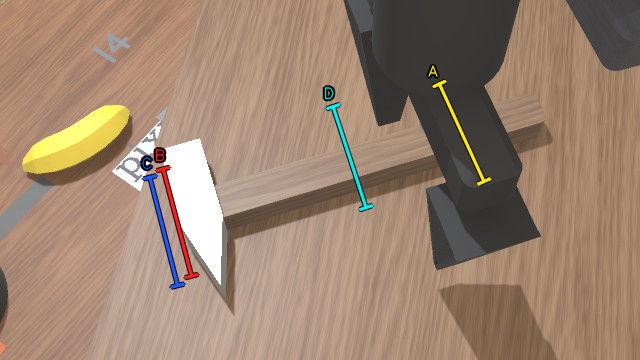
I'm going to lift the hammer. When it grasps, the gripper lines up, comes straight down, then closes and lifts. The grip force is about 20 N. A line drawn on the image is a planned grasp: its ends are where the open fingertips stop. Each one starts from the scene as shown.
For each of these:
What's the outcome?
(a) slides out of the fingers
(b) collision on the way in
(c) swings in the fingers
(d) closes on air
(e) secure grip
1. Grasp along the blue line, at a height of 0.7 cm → d
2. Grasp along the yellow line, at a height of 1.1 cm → c
